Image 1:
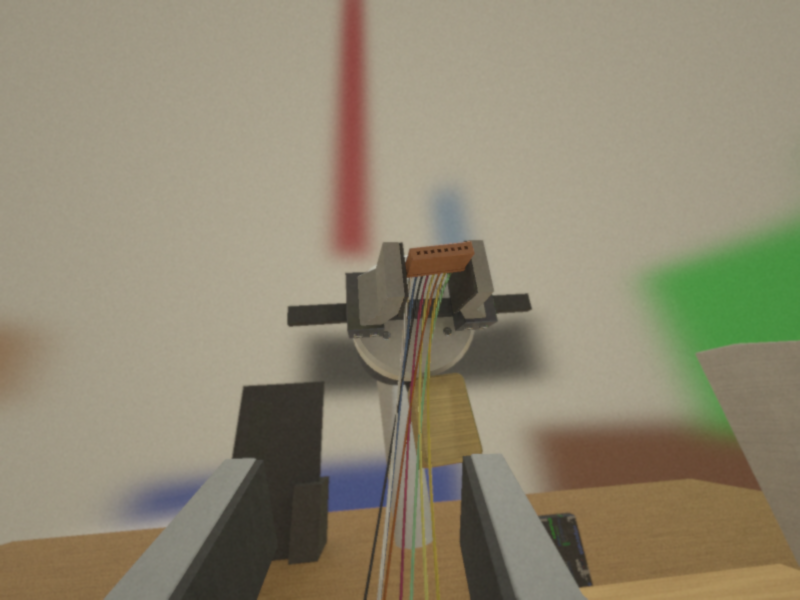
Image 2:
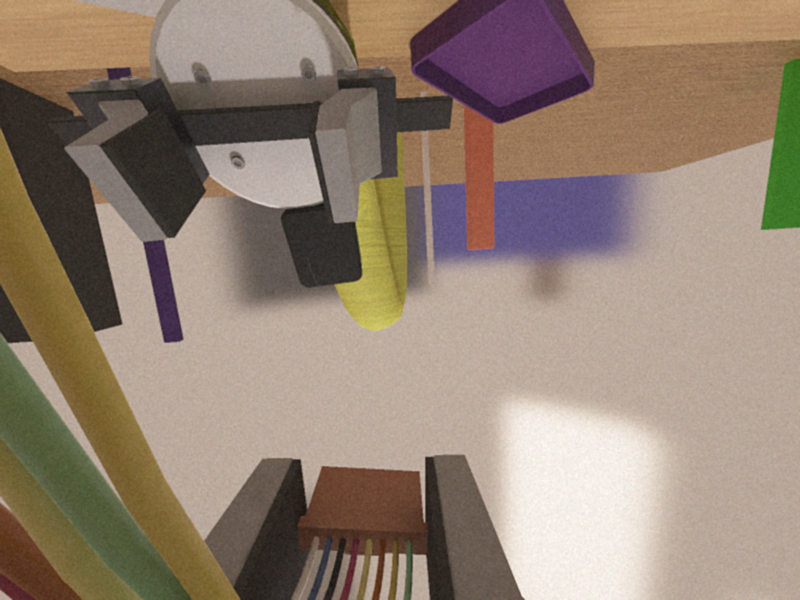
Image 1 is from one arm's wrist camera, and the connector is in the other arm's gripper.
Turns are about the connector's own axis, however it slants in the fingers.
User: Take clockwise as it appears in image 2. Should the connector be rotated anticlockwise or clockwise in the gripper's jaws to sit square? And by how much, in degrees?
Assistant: anticlockwise, 5°
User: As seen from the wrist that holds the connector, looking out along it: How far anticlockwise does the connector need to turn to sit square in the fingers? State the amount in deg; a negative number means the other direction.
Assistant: 5
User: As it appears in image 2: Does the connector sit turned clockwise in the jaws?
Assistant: yes
